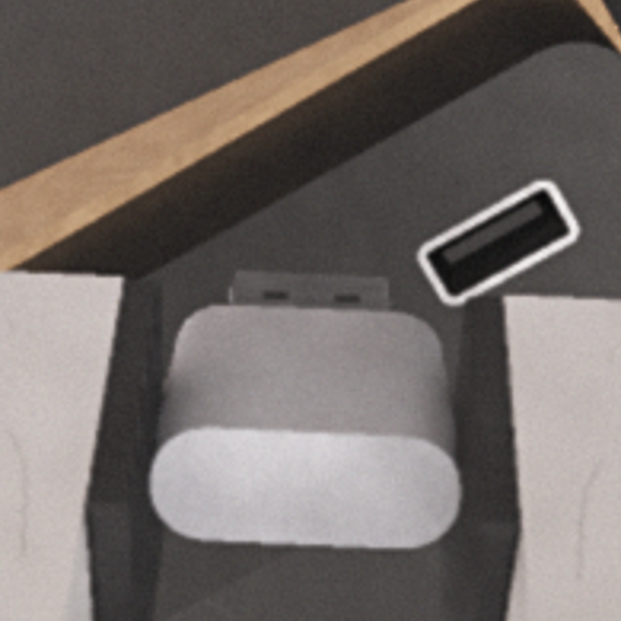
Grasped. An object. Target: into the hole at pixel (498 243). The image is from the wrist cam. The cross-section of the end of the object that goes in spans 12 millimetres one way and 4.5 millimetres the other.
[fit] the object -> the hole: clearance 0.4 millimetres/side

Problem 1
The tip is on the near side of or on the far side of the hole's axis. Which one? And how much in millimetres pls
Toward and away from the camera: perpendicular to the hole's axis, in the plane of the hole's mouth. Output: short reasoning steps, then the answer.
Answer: Tip at (310, 300), hole at (498, 243)
Gap along the axis ≈ 24.0 mm
Pushed straight in, it lands at (312, 215)
Its miss has a component of 54.8 px to the near side
Scale that way ≈ 10.57 px/mm
Offset = 54.8 / 10.57 = 5.2 mm
So: near side, 5.2 mm
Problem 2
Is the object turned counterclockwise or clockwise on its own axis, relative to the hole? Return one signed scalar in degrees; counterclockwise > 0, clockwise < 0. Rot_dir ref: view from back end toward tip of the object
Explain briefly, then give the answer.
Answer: Across its tip, its midline runs from (233, 297) to (387, 304)
Matched to the hole, that would run from (244, 337) to (377, 263)
So it's rolled about 33° clockwise
So: -33
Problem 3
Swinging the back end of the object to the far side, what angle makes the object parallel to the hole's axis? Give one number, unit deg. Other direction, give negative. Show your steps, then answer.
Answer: If it were straight, the object would be seen about 19° from end-on
It's seen about 19° from end-on
Its back end leans 19 - 19 = 0°
So: 0
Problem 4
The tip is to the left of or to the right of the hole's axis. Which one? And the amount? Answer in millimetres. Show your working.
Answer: Tip at (310, 300), hole at (498, 243)
Gap along the axis ≈ 24.0 mm
Pushed straight in, it lands at (312, 215)
Its miss has a component of 179.3 px left
Scale that way ≈ 11.05 px/mm
Offset = 179.3 / 11.05 = 16.2 mm
So: left, 16.2 mm
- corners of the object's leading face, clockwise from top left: (234, 269), (389, 276), (385, 331), (232, 324)
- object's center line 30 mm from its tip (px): (306, 457)
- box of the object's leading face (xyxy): [232, 269, 389, 331]
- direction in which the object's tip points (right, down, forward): [0.01, -0.27, 0.96]
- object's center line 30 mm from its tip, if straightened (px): (306, 457)
